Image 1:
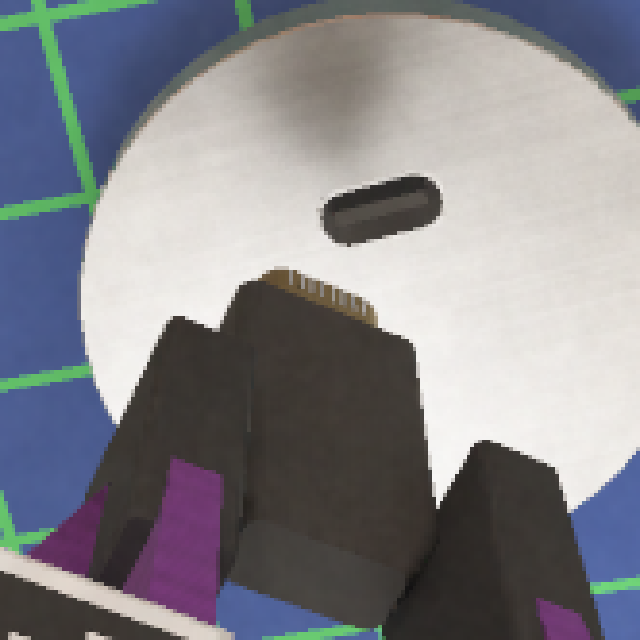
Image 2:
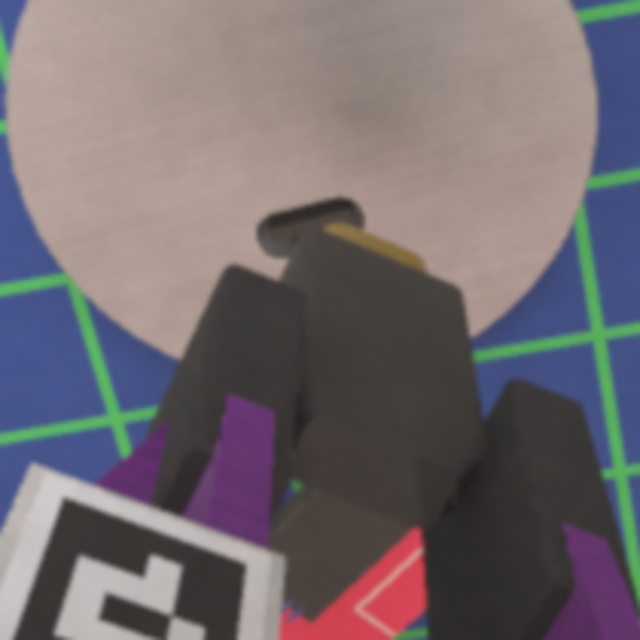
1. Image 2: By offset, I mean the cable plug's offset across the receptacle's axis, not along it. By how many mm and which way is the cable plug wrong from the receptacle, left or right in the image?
8.4 mm right
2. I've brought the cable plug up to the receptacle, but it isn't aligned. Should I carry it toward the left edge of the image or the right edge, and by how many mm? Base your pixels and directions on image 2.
The left edge, 8.4 mm
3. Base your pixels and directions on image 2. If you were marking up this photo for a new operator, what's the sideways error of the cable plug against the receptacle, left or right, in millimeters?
Right, 8.4 mm
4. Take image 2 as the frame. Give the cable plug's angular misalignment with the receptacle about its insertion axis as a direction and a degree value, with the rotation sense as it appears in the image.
clockwise 40 deg
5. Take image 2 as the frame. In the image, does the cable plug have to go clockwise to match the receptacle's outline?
No.
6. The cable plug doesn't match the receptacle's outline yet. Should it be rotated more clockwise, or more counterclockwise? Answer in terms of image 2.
It should be rotated more counterclockwise.
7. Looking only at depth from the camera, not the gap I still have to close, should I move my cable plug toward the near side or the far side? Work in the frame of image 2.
Toward the far side.
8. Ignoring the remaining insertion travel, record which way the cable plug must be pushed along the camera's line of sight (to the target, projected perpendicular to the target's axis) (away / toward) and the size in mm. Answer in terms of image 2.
Away, 4.8 mm
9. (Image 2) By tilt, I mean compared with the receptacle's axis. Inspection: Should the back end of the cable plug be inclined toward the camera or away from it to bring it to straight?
The back end should be inclined 3° away from the camera.
